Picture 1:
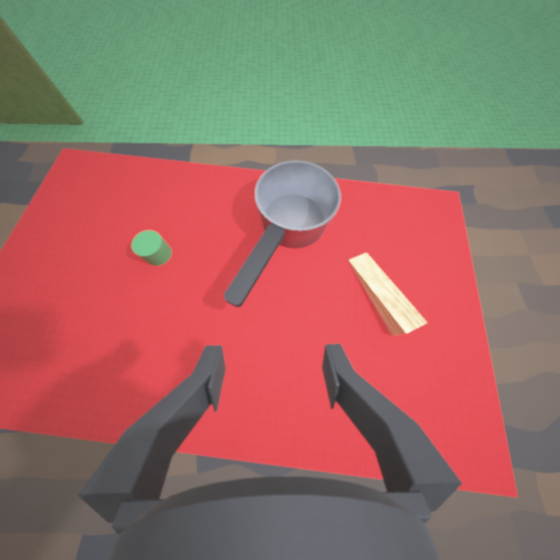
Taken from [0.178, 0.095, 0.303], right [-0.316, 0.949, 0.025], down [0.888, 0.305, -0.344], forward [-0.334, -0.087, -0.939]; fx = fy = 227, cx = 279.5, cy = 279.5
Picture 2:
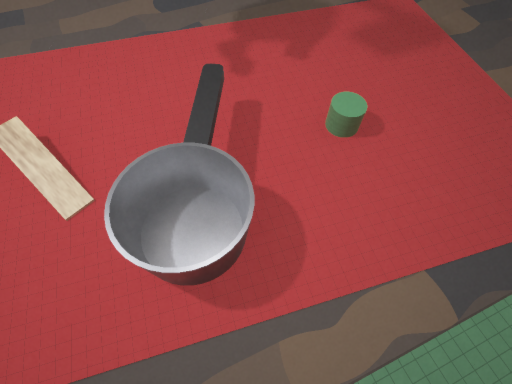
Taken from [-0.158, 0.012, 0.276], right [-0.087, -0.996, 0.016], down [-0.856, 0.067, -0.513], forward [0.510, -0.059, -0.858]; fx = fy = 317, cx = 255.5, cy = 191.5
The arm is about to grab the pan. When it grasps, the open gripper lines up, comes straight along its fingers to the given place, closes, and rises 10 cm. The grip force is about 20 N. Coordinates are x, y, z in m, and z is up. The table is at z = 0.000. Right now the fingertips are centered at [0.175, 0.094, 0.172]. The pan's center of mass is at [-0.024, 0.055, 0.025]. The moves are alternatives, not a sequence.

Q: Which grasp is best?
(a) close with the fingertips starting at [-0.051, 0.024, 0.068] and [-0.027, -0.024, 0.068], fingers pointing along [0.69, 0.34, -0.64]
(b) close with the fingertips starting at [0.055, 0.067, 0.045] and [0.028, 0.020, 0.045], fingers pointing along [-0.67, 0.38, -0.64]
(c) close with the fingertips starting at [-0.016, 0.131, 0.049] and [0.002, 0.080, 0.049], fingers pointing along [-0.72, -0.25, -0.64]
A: (b)

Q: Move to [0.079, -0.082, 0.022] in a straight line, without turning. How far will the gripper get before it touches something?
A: About 0.229 m

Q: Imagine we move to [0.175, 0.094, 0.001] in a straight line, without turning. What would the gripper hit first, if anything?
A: The table
